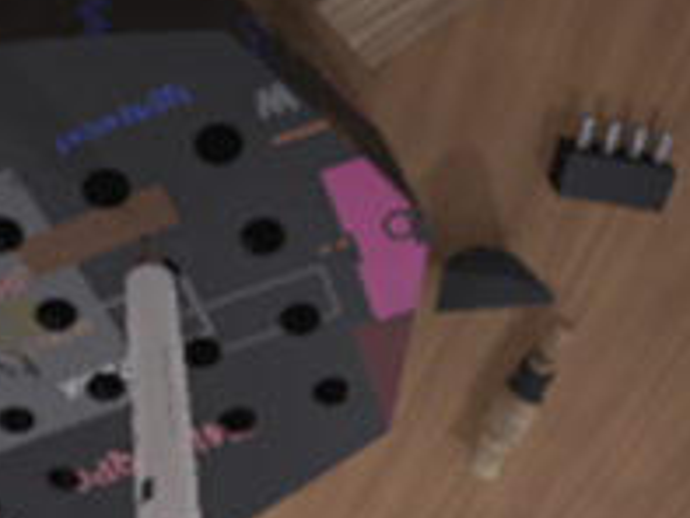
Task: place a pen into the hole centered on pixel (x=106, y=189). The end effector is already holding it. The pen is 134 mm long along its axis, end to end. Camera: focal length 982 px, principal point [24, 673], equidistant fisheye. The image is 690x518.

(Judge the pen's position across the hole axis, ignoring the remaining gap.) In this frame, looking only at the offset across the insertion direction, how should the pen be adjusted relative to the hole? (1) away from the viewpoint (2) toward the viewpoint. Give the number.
2
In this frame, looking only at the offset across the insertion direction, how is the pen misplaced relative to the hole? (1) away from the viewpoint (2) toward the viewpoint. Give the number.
1
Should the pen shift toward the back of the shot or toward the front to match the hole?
Toward the front
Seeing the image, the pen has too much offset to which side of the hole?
The right
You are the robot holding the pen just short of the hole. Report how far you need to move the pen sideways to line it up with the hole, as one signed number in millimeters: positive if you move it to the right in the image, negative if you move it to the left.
-7.1 mm
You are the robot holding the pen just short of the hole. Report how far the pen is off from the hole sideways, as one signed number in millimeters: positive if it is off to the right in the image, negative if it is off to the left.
+7.1 mm
